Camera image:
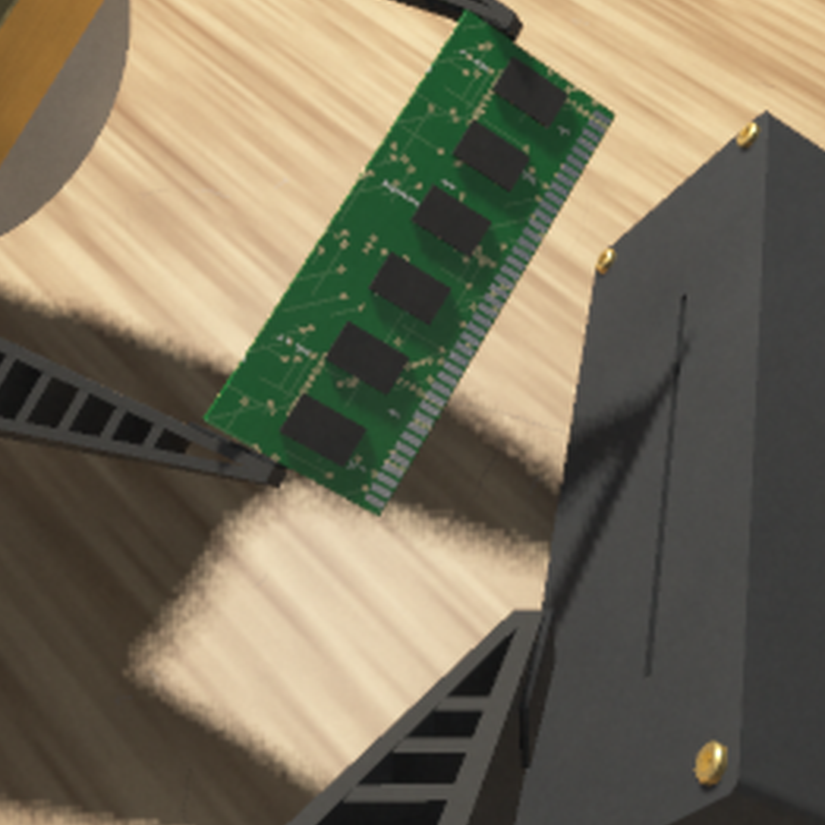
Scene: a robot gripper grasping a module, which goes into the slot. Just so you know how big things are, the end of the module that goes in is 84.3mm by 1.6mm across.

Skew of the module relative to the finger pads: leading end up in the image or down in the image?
down
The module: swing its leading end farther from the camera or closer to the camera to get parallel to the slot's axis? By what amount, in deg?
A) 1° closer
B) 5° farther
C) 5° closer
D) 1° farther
B
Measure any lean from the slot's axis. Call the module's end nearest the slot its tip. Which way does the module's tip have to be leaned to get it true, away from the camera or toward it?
Away
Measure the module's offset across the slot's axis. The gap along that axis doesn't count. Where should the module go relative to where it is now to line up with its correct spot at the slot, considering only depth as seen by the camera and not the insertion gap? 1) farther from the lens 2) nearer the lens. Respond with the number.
2
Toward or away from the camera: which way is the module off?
Away from the camera
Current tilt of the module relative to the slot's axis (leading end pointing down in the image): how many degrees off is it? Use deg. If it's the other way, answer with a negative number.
3
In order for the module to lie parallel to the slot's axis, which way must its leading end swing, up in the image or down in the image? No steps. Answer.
up
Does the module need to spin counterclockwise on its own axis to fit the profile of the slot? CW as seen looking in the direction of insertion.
yes
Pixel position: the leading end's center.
(502, 306)
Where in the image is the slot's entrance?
(667, 464)
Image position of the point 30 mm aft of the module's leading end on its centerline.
(359, 217)
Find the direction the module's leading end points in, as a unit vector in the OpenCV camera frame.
[0.78, 0.54, 0.33]
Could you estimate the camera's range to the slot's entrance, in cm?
27.3 cm
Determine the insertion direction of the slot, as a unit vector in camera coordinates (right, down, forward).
[0.77, 0.49, 0.42]
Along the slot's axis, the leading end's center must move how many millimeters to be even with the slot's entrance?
39 mm
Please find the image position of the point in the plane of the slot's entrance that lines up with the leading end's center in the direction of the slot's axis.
(672, 399)
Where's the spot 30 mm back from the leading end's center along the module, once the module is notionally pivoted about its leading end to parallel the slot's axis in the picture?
(356, 226)
